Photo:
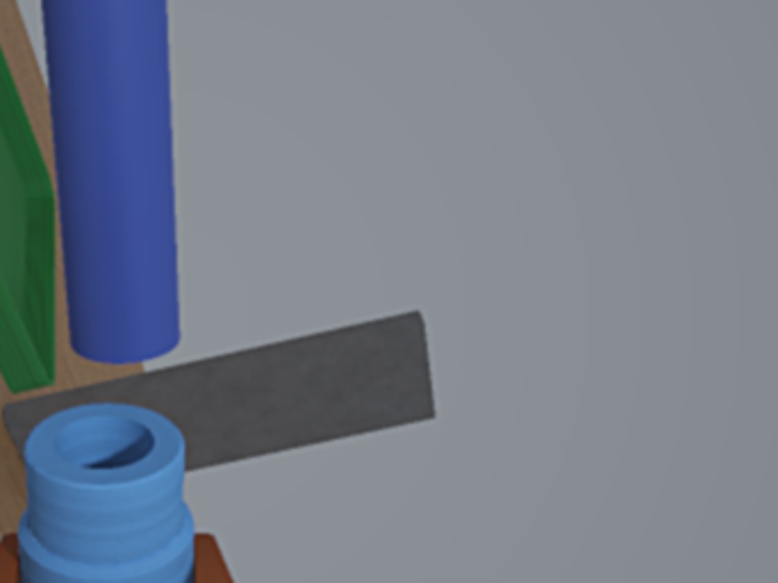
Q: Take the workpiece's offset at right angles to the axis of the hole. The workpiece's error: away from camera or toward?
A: Toward the camera.

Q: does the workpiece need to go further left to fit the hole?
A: yes

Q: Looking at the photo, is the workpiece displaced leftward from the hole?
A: No

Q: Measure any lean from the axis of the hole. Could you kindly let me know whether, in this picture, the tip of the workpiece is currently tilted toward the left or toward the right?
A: The tip is tilted toward the right.

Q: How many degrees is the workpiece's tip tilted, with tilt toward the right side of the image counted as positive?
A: 2°
